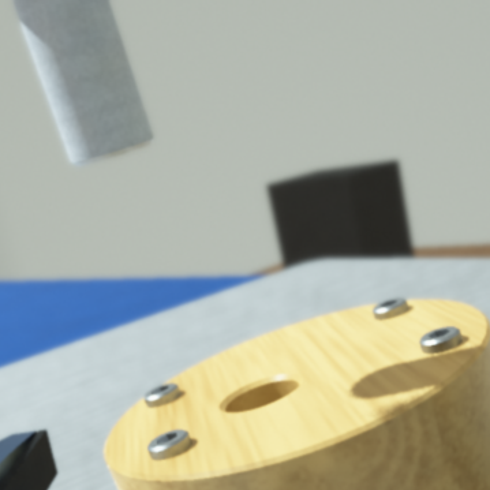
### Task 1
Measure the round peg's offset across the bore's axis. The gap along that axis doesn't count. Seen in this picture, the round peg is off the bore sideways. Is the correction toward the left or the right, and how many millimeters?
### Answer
Toward the right, 8.2 mm

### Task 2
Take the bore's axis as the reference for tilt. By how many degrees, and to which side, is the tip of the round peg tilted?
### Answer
2° to the left

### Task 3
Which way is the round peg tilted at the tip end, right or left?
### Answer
Left

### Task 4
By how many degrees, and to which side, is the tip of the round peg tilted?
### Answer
2° to the left

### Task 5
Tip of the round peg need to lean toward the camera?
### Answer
Yes

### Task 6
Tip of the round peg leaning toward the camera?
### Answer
No

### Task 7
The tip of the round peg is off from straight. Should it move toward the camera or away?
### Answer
toward

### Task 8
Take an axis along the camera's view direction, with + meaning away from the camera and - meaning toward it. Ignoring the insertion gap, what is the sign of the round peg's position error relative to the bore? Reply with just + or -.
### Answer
-

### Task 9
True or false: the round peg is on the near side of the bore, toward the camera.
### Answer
True

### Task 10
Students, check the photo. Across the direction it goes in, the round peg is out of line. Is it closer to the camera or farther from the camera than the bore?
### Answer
Closer
